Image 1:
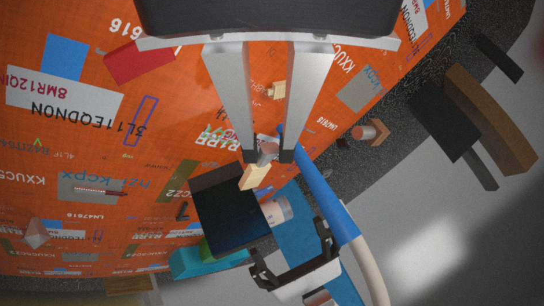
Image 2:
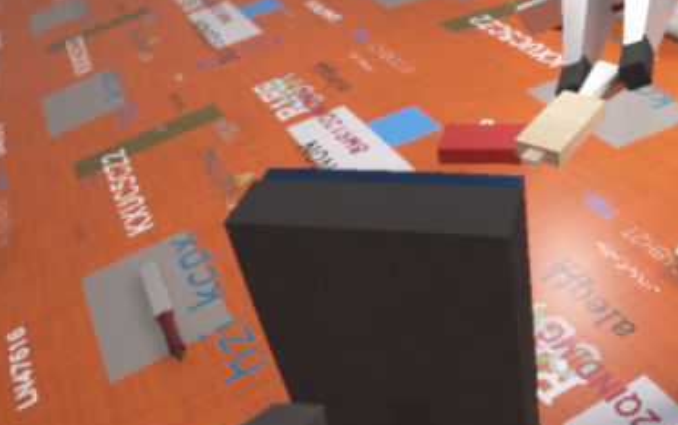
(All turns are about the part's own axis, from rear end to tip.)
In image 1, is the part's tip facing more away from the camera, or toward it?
Away

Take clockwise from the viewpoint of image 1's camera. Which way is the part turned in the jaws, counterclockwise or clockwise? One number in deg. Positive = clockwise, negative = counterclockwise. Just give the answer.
-25.3

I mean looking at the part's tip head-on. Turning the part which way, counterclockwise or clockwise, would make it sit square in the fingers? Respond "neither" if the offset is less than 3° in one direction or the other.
Counterclockwise

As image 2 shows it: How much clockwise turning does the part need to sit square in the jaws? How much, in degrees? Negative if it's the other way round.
-25.3

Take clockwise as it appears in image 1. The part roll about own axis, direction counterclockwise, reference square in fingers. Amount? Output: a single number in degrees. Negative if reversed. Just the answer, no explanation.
25.3
